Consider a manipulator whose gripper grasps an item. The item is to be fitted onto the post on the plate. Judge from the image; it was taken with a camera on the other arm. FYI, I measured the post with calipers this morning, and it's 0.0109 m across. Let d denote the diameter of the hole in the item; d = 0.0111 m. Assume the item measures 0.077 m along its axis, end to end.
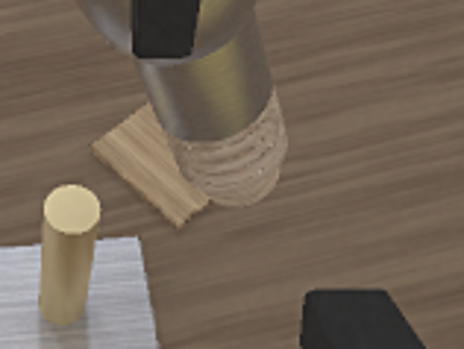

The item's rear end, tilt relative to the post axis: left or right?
left

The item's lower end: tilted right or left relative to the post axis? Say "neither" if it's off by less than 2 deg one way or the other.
right

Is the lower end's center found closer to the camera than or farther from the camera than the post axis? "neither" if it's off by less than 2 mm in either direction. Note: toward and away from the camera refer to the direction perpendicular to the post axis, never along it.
farther

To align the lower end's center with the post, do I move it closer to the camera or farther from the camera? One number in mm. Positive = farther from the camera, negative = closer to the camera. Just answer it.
-14.3
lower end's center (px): (240, 173)
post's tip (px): (72, 209)
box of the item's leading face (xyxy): [200, 140, 280, 207]
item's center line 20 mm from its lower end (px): (218, 111)
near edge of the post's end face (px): (66, 232)
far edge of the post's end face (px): (78, 185)
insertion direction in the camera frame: [-0.05, 0.42, 0.91]
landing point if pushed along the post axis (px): (237, 181)
